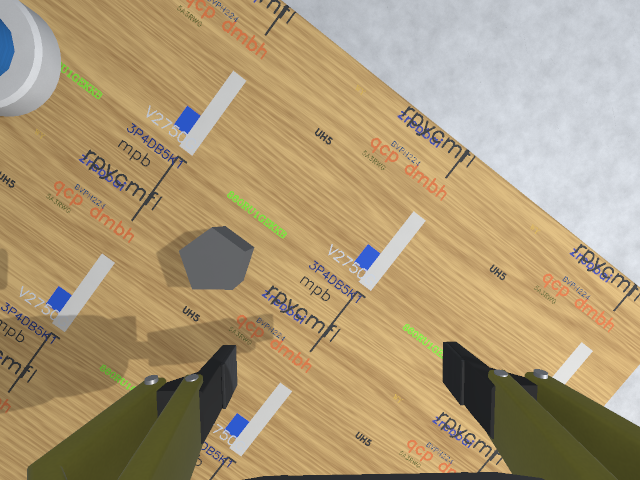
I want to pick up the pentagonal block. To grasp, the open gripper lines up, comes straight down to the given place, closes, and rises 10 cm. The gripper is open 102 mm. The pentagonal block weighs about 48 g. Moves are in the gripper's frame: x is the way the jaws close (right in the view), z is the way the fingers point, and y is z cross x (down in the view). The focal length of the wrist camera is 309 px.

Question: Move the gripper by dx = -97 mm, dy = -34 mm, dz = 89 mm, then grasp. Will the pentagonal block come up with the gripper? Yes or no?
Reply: Yes
